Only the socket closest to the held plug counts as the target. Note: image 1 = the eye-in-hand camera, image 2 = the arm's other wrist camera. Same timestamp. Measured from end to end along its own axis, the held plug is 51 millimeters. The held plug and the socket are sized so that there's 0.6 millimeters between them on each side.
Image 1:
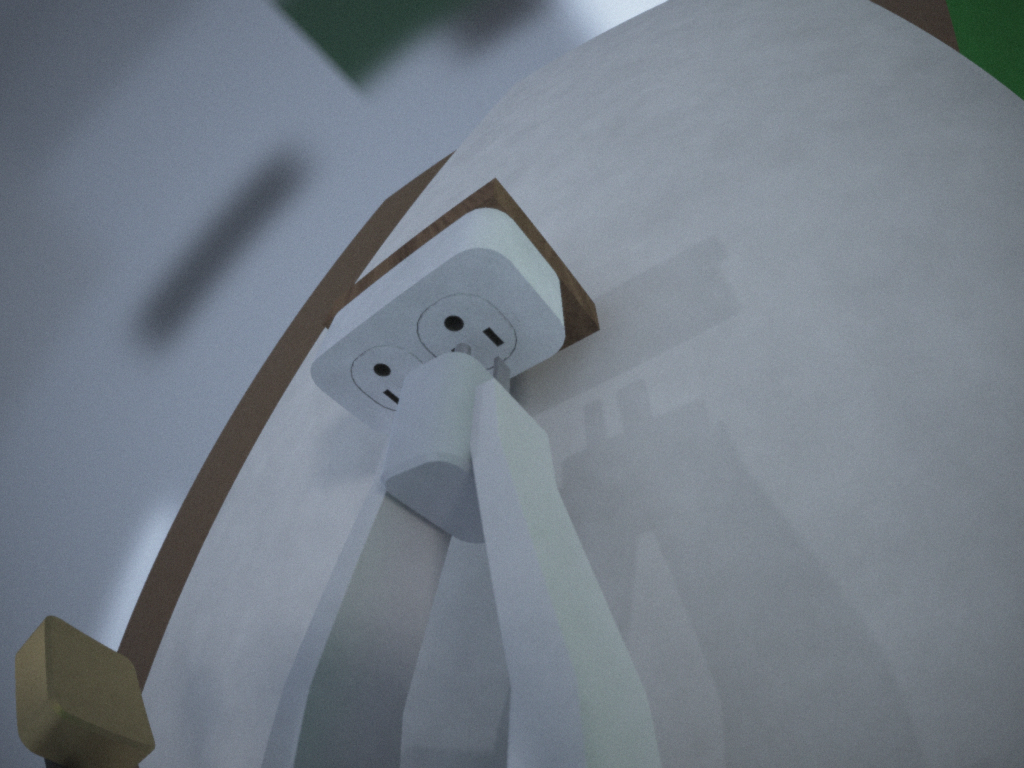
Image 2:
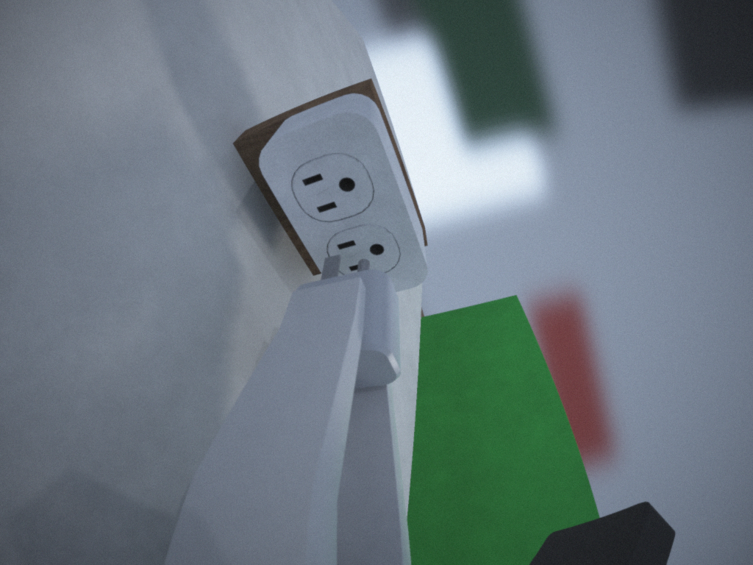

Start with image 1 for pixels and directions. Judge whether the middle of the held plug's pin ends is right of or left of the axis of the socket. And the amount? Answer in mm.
4 mm right

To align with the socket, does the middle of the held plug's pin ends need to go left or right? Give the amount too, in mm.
4 mm left

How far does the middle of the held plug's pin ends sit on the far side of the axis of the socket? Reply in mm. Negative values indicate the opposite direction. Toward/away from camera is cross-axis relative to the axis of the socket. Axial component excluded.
4

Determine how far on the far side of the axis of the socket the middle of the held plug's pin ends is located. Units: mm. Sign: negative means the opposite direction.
4

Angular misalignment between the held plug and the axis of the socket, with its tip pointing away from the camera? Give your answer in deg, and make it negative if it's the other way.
0.0

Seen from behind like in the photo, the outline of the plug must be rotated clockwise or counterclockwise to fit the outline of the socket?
counterclockwise
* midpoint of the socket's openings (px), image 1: (466, 336)
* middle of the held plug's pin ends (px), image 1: (475, 360)
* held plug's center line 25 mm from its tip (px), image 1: (468, 423)
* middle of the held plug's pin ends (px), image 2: (350, 265)
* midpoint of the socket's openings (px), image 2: (363, 253)
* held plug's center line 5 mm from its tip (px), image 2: (349, 274)
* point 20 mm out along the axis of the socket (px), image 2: (361, 286)
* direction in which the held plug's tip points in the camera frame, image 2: [0.02, -0.69, 0.73]
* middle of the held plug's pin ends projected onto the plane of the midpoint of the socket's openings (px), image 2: (351, 255)
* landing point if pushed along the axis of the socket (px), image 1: (476, 347)
